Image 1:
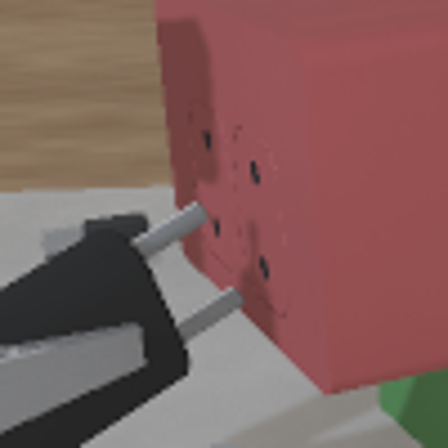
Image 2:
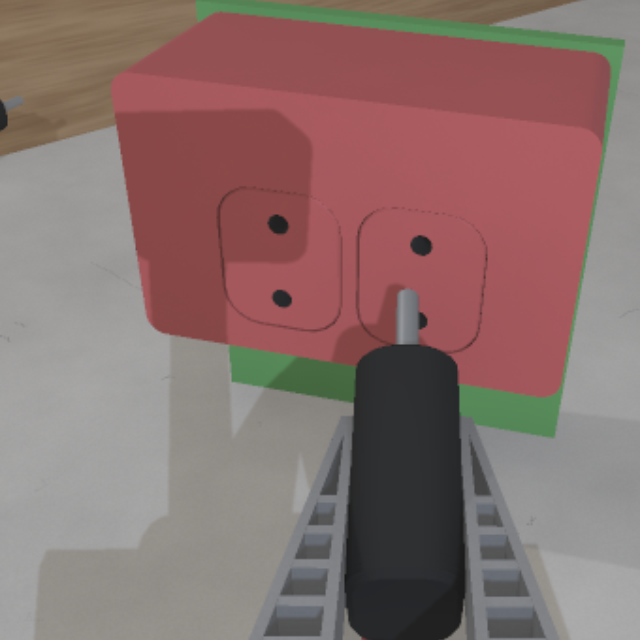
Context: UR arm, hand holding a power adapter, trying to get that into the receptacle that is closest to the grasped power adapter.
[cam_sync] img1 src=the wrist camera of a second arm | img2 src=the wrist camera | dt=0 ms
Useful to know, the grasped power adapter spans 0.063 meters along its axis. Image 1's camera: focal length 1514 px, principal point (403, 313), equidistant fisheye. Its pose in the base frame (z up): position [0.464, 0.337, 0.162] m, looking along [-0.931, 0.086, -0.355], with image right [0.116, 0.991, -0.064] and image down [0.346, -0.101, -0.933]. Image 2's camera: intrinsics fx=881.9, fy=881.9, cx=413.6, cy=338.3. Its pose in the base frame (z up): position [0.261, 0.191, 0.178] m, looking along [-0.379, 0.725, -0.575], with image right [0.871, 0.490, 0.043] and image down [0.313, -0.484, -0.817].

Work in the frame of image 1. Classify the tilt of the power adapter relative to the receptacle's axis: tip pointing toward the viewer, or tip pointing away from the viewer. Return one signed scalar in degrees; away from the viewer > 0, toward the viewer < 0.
7
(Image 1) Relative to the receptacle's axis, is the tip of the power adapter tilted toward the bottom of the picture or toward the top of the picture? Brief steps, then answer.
Tip at (220, 253)
20 mm back along its center line: (136, 307)
If it were straight, that would be at (120, 273)
The difference has a component of 36.1 px toward the bottom of the picture
At about 5.34 px/mm, that's 36.1 / 5.34 = 6.8 mm
Its back end leans asin(6.8 / 20) = 20° that way, so its tip points toward the top of the picture
Answer: up
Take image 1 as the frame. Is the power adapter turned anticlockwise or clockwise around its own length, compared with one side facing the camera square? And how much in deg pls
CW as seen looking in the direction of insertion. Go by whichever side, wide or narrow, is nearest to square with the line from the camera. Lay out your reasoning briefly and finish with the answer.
Across its tip, its midline runs from (198, 201) to (242, 304)
Square to the camera, that would run from (188, 202) to (252, 304)
So it's rolled about 25° clockwise
Answer: 25 degrees clockwise
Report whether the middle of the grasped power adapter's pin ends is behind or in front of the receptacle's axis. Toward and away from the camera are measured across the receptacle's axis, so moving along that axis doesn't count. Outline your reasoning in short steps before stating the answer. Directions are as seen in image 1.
Image 1: tip at (220, 253), receptacle at (259, 221)
Image 2: tip at (407, 323), receptacle at (419, 284)
Let g be the gap along the axis, d the offset away from image 1's camera, and s the offset downward in image 1
s ≈ 4.7 mm
In image 1 it looks 8.5 mm out along the axis: 0.96 g + 0.28 d = 8.5
In image 2 it looks 0.9 mm across the axis (right is positive): -0.82 d + 0.57 s = 0.9
Solving: g = 8.2 mm, d = 2.2 mm
Answer: behind
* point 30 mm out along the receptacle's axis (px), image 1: (108, 250)
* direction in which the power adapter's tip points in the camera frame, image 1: [0.75, -0.52, 0.42]
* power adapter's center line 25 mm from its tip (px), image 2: (406, 422)
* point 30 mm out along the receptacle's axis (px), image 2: (386, 363)
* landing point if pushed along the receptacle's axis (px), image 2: (415, 303)
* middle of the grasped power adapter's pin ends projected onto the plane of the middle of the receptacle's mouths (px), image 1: (261, 245)
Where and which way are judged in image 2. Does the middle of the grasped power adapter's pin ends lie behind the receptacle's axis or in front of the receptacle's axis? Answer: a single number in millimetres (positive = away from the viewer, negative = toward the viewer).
5.1
